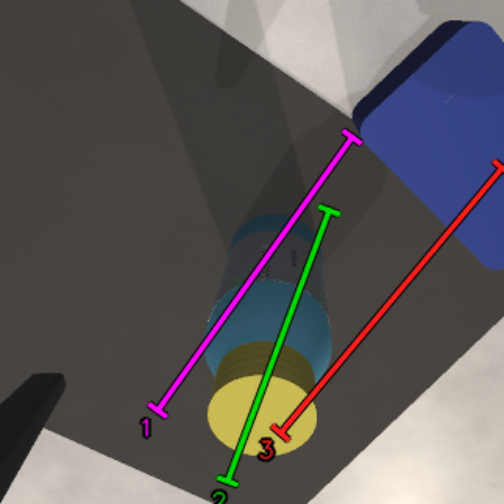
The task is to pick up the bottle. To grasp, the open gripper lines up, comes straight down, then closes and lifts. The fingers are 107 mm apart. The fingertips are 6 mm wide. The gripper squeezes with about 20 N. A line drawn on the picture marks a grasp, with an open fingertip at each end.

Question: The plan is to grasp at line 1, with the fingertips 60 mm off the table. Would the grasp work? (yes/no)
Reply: no
